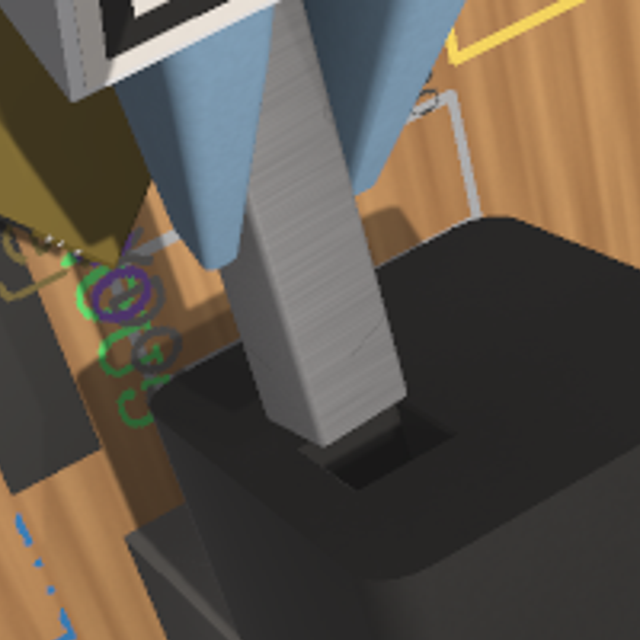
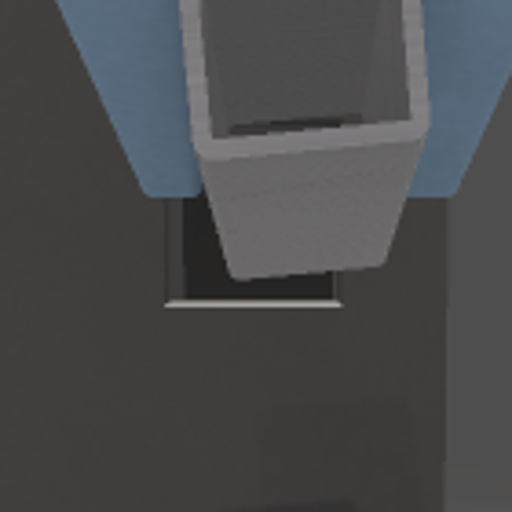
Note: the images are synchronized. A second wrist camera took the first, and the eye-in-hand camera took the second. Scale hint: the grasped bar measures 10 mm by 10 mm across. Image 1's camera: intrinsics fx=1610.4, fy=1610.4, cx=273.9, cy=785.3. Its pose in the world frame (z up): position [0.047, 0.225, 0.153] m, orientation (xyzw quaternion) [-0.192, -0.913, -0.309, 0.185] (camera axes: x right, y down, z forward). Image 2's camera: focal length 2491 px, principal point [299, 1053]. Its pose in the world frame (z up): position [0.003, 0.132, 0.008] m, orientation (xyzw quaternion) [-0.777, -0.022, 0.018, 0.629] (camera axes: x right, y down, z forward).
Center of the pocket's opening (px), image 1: [376, 441]
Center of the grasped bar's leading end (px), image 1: [336, 405]
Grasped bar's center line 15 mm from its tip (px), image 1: [291, 255]
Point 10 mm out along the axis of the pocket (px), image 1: [349, 349]
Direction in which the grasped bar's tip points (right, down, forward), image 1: [0.28, 0.71, 0.65]
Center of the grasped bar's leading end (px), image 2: [301, 189]
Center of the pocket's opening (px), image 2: [253, 213]
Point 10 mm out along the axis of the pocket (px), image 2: [250, 193]
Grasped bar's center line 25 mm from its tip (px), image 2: [301, 128]
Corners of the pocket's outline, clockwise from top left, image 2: [168, 125], [337, 125], [336, 300], [170, 300]
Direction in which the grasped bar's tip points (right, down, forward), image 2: [0.00, -0.21, 0.98]
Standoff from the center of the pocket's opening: 6 mm
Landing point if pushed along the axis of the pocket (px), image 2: [301, 202]
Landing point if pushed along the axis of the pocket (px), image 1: [352, 459]

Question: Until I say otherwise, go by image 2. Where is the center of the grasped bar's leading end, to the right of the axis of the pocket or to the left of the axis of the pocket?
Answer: Right

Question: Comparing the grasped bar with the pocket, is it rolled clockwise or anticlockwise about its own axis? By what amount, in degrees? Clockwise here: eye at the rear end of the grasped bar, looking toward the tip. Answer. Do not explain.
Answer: Anticlockwise, 5.3°

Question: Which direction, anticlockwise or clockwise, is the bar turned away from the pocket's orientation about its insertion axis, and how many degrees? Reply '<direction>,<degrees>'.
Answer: anticlockwise,5.3

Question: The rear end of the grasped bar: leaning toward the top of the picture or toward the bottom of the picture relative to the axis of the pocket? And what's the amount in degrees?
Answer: 0.0°

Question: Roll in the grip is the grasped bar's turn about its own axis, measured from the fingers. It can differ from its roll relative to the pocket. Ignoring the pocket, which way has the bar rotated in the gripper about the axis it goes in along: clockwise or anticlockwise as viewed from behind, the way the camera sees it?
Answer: anticlockwise

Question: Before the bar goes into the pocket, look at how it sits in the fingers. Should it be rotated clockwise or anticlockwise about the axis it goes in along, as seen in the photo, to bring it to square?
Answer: It should be rotated clockwise.

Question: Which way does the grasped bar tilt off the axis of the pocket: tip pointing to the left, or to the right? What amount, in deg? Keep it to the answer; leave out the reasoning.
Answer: 0.0°

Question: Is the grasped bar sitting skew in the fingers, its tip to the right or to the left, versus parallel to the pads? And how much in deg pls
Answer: 0.0°
